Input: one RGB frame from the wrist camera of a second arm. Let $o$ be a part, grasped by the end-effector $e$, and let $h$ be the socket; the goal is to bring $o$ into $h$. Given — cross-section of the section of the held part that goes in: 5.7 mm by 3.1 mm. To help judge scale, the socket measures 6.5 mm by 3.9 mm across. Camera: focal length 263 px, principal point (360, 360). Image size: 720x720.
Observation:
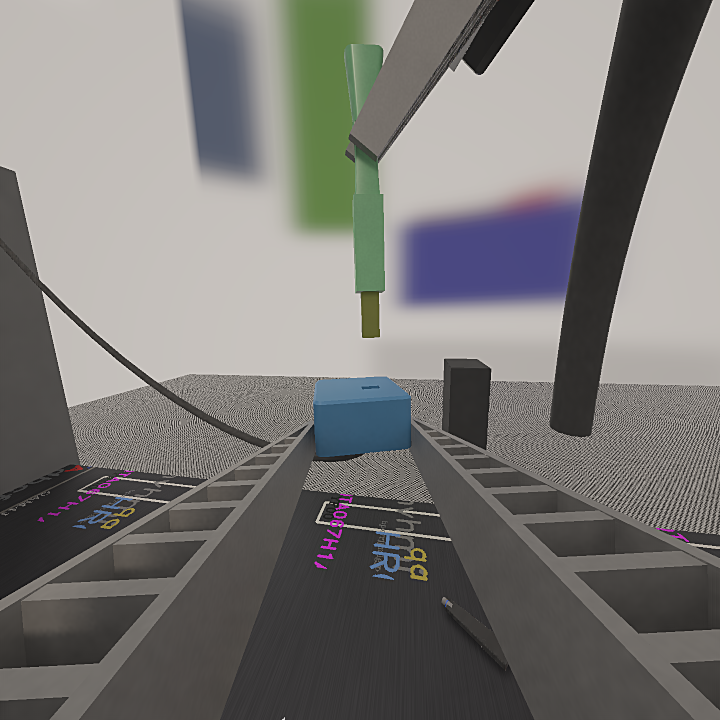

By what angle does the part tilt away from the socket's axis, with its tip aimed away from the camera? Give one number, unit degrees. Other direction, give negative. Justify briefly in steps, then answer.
Tip at (370, 337)
50 mm back along its center line: (366, 174)
If it were straight, that would be at (366, 174)
The difference has a component of 0.0 px nearer to the camera
At about 1.82 px/mm, that's 0.0 / 1.82 = 0.0 mm
Its tail end leans asin(0.0 / 50) = 0° that way
Final answer: 0
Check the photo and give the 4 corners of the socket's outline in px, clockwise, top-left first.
(361, 386), (378, 385), (380, 388), (362, 389)
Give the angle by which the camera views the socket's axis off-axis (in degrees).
76
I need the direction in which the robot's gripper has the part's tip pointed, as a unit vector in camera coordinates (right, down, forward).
[0.03, 0.99, 0.14]
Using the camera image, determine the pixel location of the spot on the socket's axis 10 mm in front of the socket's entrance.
(369, 360)
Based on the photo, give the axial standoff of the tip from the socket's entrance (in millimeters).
18.4
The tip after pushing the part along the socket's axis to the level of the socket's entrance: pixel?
(372, 391)
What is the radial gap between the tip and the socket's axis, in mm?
5.5
